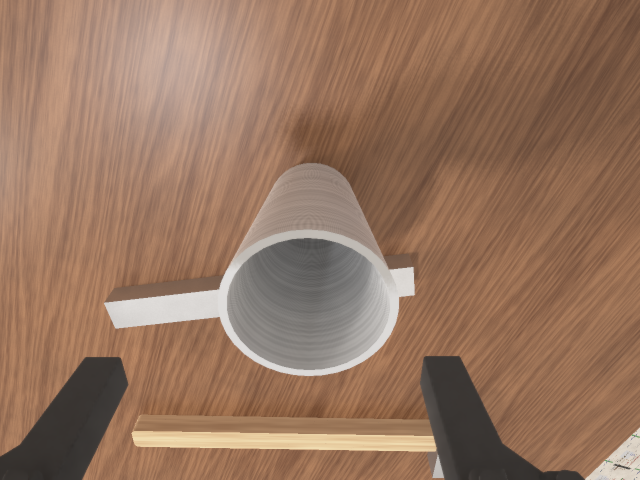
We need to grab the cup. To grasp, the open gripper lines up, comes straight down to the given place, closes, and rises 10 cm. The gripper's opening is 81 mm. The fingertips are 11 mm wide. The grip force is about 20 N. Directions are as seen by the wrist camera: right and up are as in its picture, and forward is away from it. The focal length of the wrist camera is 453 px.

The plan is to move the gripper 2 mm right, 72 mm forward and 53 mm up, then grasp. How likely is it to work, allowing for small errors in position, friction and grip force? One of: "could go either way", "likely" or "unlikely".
unlikely

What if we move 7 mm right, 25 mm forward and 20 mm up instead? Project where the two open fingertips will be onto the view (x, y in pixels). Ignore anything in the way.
[178, 289] and [425, 288]

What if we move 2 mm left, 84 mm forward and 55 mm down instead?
[199, 439] and [376, 438]

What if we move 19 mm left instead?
[56, 371] and [353, 370]

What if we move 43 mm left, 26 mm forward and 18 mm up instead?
[30, 294] and [275, 293]
